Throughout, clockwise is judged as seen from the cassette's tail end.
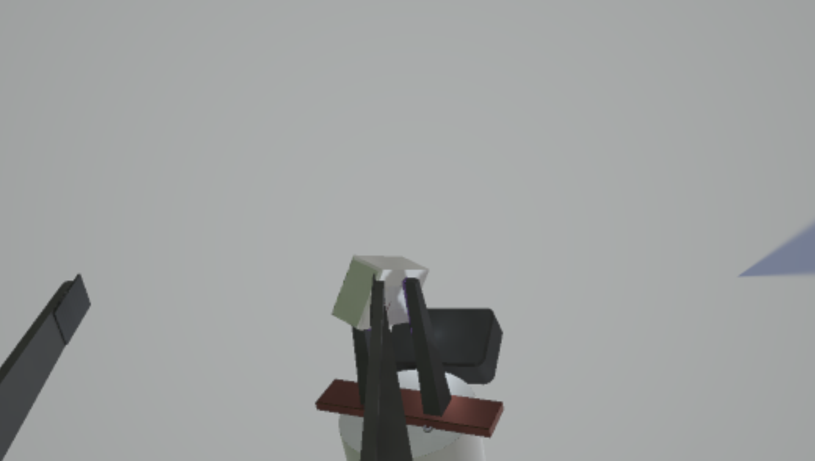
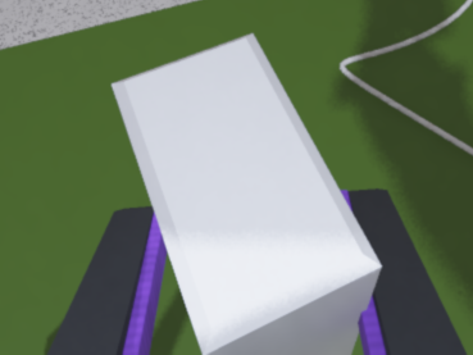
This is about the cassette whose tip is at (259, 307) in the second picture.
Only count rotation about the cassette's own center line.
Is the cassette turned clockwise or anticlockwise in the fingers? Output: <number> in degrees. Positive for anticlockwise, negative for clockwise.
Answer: 21

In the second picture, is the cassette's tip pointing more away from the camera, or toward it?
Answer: away
